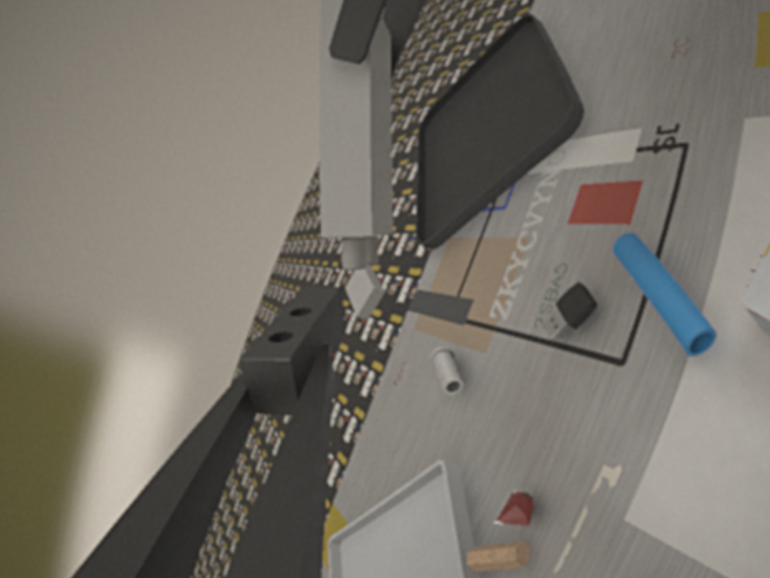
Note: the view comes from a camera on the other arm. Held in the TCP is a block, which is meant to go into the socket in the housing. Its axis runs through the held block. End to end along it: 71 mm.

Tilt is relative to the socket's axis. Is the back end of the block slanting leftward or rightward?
It slants rightward.

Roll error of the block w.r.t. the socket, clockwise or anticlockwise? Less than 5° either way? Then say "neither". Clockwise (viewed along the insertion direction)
neither

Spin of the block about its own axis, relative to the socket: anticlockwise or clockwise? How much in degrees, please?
0°

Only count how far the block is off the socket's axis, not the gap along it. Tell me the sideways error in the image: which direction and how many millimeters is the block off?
Right, 21.0 mm

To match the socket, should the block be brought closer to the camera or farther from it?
Closer

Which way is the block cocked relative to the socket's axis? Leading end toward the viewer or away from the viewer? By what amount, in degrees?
12° toward

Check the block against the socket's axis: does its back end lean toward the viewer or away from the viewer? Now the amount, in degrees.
12° away

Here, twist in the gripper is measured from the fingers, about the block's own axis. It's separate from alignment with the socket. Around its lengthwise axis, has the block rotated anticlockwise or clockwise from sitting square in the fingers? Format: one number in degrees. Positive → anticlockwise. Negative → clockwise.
0

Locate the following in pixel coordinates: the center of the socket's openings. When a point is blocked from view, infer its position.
(291,323)

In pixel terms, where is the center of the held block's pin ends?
(361,266)

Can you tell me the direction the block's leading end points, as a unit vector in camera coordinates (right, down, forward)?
[0.01, 0.96, 0.27]

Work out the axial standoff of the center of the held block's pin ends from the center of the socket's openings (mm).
13.0

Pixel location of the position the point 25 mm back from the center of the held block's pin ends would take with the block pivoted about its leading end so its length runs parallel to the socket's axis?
(354,173)

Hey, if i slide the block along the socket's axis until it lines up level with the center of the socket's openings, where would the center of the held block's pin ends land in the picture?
(366,311)
